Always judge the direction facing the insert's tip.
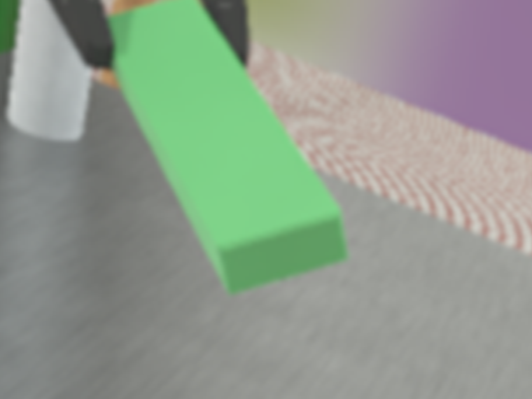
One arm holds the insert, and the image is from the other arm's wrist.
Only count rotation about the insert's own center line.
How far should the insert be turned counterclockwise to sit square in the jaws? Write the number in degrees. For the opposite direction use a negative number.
-17

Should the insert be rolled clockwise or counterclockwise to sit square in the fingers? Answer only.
clockwise

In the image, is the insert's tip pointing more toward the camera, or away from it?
toward
